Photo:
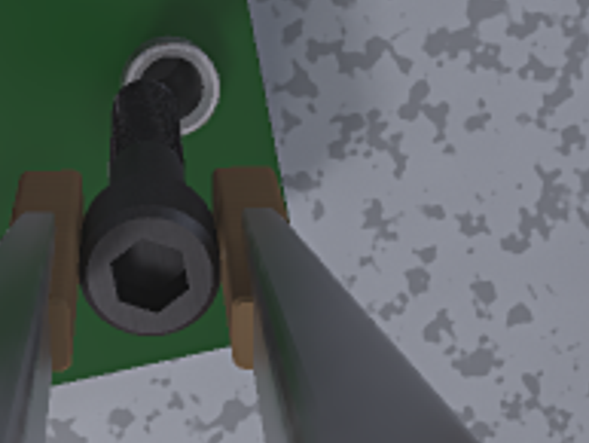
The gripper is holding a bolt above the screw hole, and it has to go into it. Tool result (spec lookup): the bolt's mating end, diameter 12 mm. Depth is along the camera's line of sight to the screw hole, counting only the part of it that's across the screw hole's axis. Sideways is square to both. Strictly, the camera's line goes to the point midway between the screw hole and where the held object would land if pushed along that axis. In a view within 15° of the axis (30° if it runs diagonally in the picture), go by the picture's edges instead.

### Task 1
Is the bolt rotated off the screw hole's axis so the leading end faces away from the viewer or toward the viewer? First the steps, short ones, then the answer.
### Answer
Leading end at (145, 109)
50 mm back along its center line: (148, 239)
If it were straight, that would be at (185, 200)
The difference has a component of 19.8 px away from the viewer
At about 7.08 px/mm, that's 19.8 / 7.08 = 2.8 mm
Its back end leans asin(2.8 / 50) = 3° that way, so its leading end points toward the viewer
Final answer: Toward
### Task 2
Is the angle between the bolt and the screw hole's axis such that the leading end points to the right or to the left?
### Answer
Right
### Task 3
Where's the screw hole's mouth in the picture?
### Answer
(172, 90)
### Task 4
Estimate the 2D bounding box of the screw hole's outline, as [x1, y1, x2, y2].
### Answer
[139, 57, 205, 122]
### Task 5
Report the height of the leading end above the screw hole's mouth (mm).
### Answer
11.8 mm
